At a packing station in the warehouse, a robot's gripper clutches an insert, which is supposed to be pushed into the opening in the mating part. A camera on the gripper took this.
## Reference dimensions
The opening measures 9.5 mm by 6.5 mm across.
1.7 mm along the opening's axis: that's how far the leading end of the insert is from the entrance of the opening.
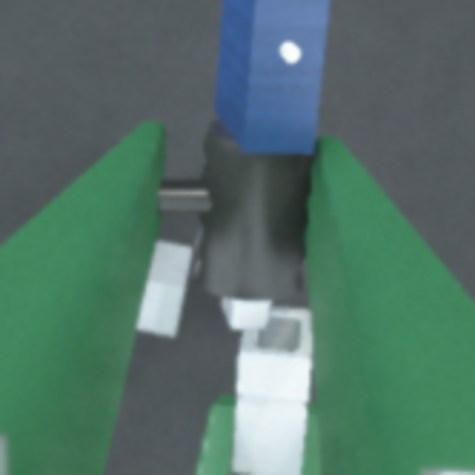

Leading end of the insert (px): [245, 317]
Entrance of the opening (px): [278, 330]
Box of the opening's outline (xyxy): [254, 312, 301, 350]
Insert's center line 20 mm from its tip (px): [255, 192]
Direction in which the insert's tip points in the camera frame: [-0.08, 0.94, 0.32]
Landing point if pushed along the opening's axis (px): [244, 326]
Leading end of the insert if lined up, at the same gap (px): [279, 321]
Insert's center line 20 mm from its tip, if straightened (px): [251, 198]

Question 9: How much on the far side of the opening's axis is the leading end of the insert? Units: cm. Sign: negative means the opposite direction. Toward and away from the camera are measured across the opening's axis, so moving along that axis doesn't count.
0.05

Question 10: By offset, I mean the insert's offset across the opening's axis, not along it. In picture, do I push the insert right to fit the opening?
Yes

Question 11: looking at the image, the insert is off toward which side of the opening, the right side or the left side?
the left side

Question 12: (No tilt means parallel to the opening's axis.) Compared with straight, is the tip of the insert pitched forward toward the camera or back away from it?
The tip is pitched forward toward the camera.

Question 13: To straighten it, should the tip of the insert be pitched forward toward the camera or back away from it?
The tip should be pitched back away from the camera.

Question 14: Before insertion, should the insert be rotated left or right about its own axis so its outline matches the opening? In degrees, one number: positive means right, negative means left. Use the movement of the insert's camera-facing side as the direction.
-17

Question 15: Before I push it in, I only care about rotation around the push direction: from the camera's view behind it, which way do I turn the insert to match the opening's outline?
Clockwise

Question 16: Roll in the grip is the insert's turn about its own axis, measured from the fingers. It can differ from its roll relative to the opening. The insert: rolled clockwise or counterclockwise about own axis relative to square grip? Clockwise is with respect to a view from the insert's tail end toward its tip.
Counterclockwise
